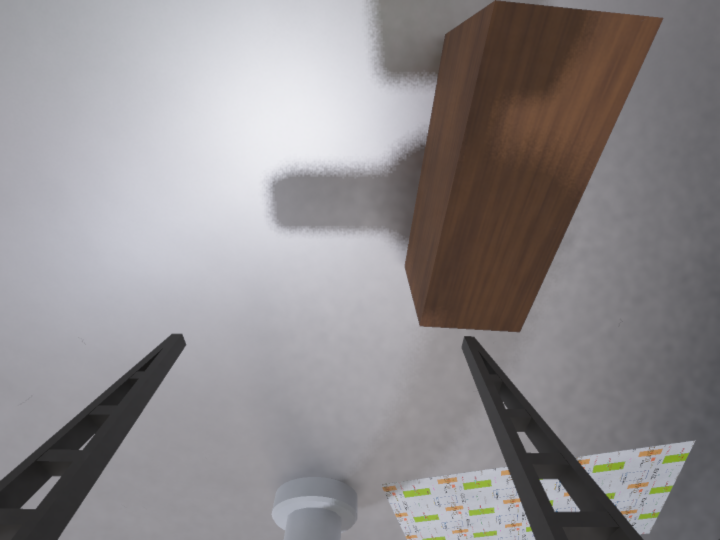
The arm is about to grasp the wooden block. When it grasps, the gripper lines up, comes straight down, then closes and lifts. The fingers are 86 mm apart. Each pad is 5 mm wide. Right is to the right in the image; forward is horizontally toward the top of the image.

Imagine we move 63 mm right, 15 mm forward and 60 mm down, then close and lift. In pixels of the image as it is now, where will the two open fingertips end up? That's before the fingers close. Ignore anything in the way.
(379, 220) and (567, 223)

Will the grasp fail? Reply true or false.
false
